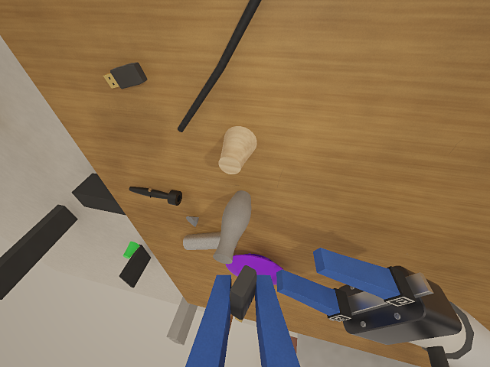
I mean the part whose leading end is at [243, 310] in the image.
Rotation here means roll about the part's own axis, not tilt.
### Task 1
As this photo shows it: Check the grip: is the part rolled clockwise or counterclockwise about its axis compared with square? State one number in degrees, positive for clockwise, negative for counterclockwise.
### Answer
28

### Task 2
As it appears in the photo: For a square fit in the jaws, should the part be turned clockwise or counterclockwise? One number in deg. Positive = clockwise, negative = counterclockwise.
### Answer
-28
